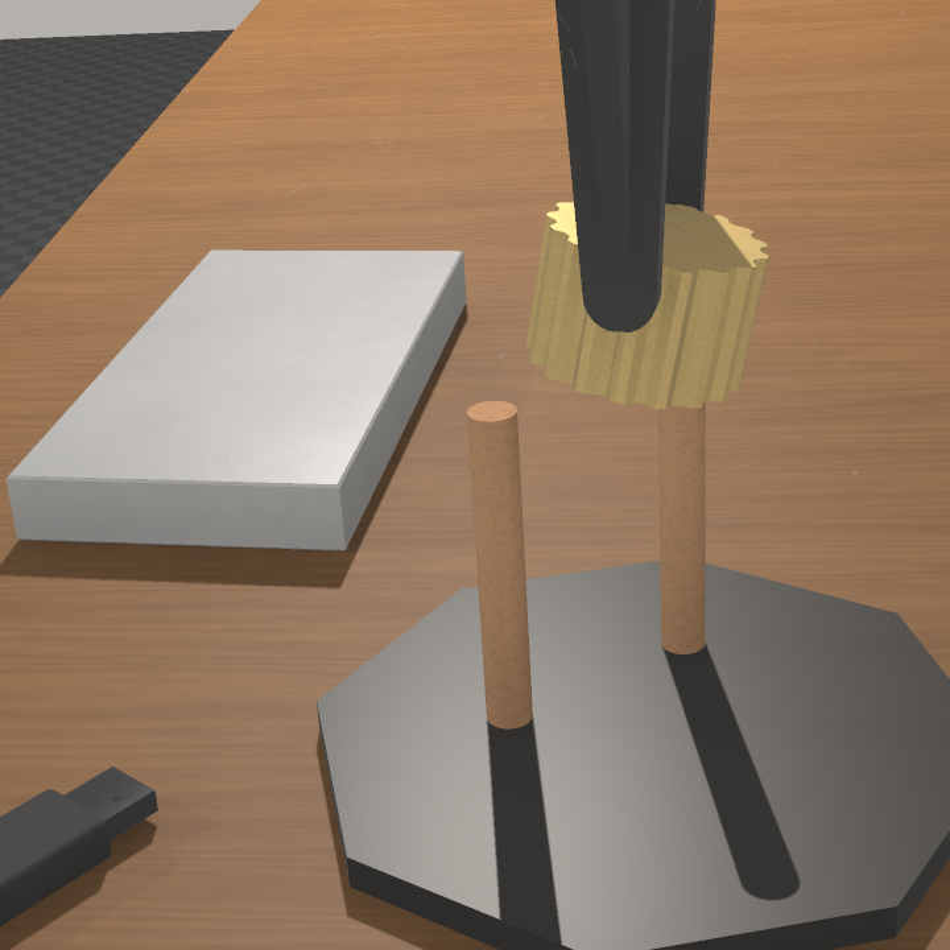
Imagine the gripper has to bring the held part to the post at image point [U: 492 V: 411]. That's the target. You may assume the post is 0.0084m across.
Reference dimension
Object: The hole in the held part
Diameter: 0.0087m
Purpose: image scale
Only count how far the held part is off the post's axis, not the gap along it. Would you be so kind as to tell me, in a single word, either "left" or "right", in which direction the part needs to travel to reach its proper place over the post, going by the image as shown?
left

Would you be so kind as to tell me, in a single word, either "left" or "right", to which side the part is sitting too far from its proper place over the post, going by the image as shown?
right

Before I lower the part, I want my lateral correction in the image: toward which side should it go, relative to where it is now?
The left.

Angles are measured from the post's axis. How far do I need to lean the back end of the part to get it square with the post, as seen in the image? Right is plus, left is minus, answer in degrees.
-11°

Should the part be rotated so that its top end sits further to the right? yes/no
no

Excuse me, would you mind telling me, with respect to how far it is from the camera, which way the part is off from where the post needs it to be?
Too near the camera

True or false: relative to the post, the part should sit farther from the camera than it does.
True

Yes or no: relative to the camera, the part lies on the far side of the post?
No
